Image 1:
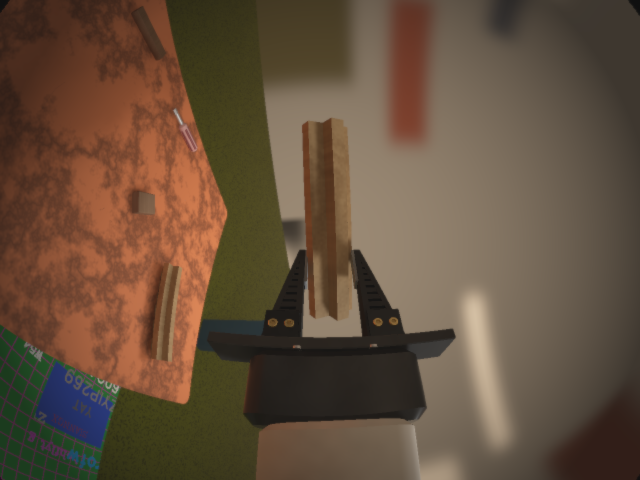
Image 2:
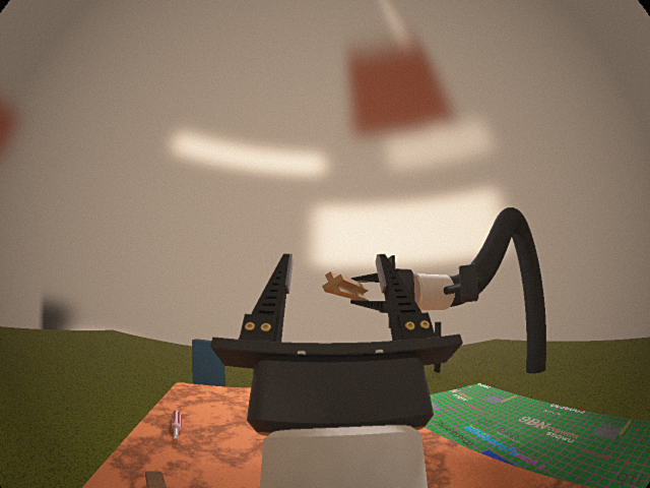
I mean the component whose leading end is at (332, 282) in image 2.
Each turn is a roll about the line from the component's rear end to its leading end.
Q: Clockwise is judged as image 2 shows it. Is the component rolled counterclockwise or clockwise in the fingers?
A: counterclockwise
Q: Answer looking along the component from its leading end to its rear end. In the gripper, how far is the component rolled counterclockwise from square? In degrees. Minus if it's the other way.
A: 29
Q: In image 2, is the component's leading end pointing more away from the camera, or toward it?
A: toward
